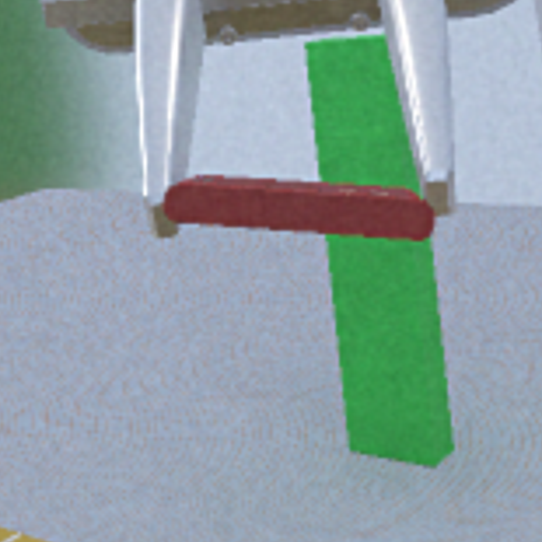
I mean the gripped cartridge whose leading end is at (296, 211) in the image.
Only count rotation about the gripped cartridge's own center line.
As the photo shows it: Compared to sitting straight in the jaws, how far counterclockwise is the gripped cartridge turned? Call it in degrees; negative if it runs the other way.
-9

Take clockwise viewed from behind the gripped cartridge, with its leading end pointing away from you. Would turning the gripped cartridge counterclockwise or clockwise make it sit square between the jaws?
Clockwise

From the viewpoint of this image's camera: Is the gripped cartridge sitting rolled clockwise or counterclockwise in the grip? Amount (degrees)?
Clockwise, 9 degrees

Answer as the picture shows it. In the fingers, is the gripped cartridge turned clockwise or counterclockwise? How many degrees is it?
Clockwise, 9 degrees
